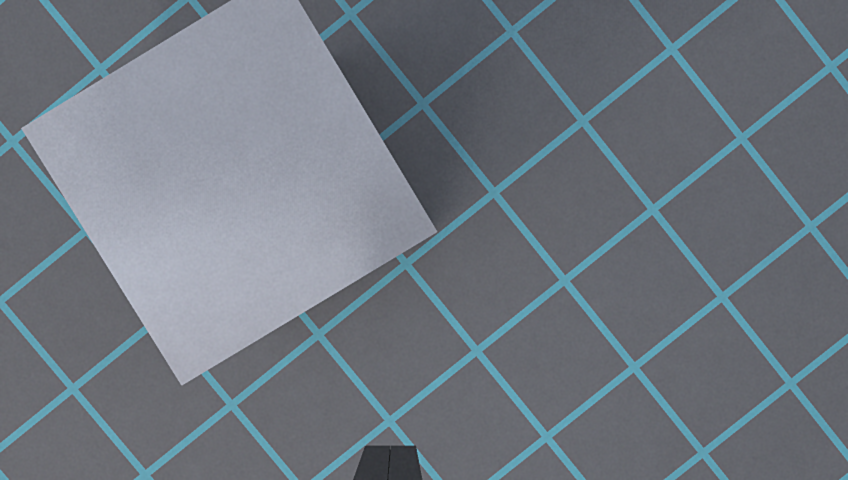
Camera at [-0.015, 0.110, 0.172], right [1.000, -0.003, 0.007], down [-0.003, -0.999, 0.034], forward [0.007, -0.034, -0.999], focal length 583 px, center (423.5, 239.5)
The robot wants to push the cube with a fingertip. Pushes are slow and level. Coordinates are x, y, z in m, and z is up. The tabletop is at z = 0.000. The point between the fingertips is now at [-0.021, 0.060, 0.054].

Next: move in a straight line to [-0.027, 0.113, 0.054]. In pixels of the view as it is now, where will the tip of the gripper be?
[361, 203]

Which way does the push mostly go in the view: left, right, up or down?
up

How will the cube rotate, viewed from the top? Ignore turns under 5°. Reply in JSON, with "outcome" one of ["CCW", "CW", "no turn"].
{"outcome": "CCW"}
